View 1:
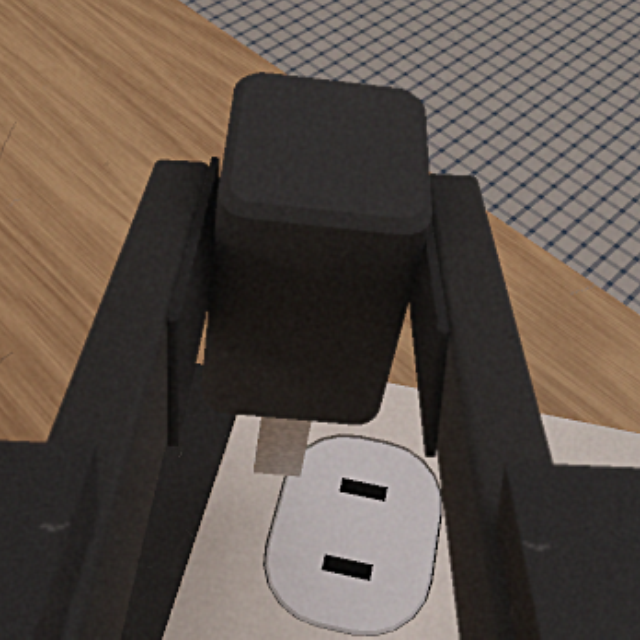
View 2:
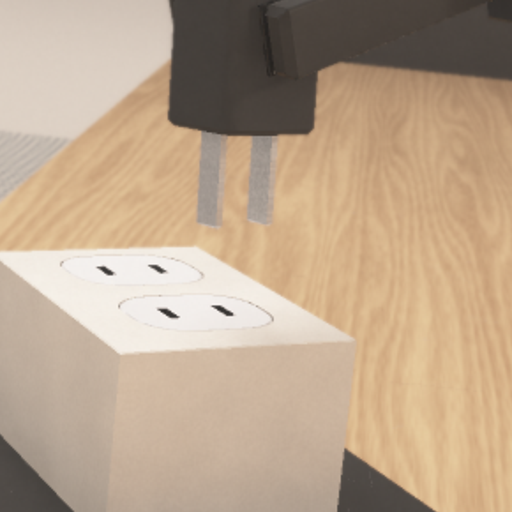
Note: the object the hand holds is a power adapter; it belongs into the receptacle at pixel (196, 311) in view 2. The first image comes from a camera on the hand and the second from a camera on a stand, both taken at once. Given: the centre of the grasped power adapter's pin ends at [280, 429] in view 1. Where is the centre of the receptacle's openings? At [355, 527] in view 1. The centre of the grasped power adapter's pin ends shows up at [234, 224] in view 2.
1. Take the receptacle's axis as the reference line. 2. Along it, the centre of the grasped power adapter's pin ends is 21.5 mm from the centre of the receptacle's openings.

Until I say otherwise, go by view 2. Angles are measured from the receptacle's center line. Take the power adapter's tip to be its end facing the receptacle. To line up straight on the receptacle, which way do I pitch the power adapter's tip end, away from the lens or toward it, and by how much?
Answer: Away from the lens, 4°
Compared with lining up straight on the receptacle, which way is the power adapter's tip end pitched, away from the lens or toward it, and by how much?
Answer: Toward the lens, 4°
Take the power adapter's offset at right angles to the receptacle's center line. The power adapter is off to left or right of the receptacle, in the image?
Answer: Right
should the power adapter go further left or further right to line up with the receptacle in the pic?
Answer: further left
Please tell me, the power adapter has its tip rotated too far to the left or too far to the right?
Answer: Too far to the right.
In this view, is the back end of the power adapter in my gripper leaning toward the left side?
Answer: Yes
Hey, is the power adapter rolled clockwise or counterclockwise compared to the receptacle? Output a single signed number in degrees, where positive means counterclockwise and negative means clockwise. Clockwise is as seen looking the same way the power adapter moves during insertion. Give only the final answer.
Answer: 11
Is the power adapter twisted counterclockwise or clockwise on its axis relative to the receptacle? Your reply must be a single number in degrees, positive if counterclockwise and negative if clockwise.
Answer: 11
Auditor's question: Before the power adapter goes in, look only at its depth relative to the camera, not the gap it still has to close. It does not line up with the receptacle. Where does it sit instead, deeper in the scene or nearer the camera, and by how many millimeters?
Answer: Nearer the camera, 10 mm
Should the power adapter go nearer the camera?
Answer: No
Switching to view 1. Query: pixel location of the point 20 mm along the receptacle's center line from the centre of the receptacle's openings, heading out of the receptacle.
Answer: [364, 451]
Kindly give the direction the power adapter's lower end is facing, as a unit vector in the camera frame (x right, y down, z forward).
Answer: [-0.14, 0.76, 0.63]
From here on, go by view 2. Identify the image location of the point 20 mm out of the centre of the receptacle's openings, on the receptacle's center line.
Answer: [205, 217]
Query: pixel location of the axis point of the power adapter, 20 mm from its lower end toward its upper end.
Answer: [240, 123]
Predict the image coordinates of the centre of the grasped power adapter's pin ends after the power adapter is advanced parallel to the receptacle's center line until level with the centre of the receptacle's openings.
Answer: [223, 329]
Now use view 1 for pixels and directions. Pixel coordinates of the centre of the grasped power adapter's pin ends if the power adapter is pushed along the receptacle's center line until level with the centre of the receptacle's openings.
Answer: [277, 512]
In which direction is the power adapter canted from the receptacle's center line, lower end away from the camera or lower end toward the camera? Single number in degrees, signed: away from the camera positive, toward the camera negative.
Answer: 1
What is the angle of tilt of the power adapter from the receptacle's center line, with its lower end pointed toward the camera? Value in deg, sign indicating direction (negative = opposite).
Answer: -1
